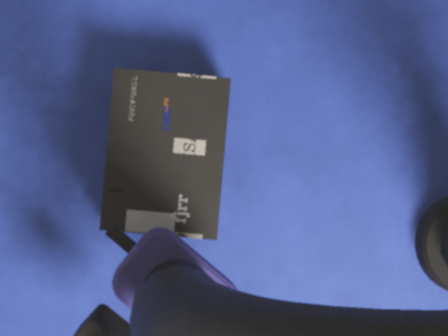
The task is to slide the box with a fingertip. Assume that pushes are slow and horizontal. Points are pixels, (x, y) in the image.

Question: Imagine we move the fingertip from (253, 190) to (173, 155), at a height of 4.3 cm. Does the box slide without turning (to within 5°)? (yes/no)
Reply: yes
